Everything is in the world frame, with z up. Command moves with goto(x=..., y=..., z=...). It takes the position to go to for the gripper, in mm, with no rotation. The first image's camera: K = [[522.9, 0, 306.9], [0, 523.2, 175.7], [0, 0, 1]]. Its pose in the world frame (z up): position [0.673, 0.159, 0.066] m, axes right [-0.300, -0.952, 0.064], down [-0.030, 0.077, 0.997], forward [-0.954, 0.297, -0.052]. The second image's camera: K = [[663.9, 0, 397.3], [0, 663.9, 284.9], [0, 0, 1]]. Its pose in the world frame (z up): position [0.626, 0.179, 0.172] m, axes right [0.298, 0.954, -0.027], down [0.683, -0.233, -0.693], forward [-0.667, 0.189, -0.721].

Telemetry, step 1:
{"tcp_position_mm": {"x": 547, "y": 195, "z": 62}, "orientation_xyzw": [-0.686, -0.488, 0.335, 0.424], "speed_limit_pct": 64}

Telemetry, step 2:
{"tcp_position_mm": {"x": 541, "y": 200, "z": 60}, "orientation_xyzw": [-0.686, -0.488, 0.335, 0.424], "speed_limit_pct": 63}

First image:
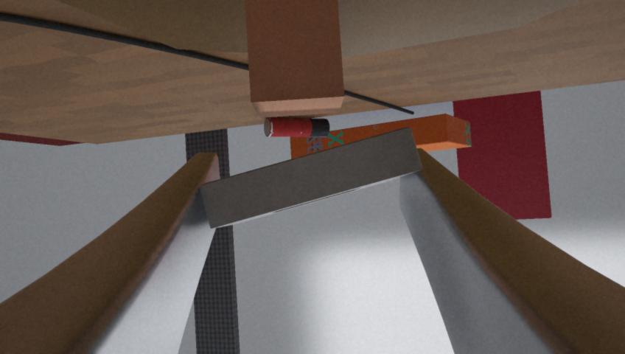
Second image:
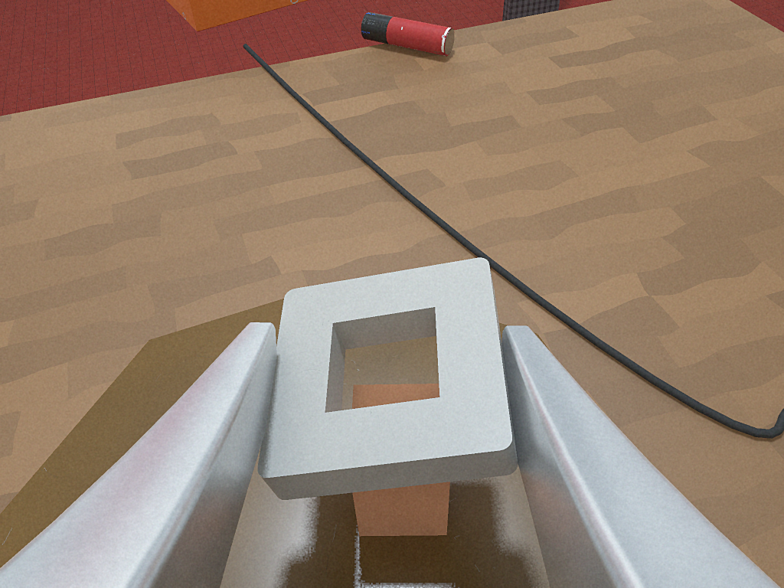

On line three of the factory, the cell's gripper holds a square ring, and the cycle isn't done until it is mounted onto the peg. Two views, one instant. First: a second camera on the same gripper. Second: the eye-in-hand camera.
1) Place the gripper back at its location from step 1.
goto(x=547, y=195, z=62)

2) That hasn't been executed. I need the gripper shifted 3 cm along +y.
goto(x=541, y=230, z=60)

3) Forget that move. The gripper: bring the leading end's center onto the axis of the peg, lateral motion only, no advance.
goto(x=542, y=201, z=60)
